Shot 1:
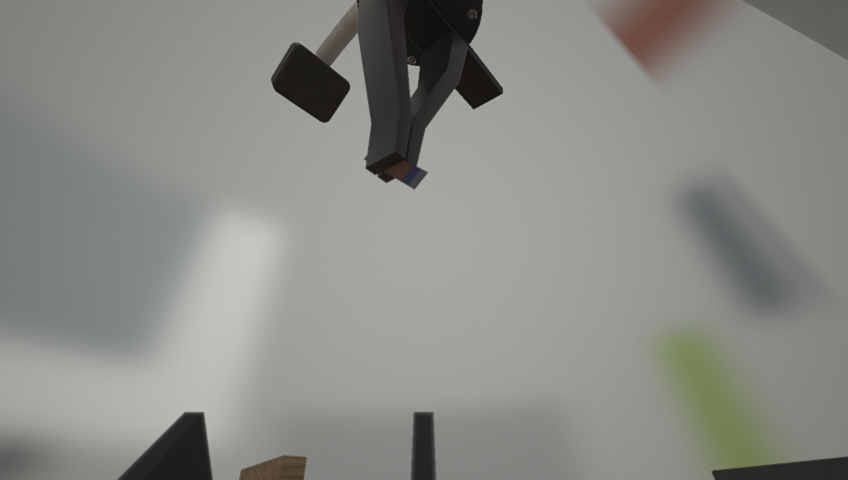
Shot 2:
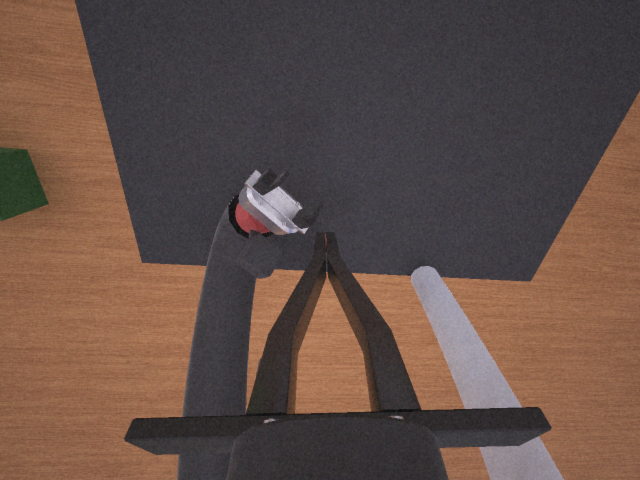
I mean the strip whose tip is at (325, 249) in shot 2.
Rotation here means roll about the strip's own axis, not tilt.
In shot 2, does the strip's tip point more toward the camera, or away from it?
Away

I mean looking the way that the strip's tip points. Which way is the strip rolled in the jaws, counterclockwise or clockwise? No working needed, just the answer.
Counterclockwise

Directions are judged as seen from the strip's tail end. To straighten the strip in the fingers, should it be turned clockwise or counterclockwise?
Clockwise

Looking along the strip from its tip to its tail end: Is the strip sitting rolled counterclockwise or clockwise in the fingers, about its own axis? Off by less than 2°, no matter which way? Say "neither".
Clockwise
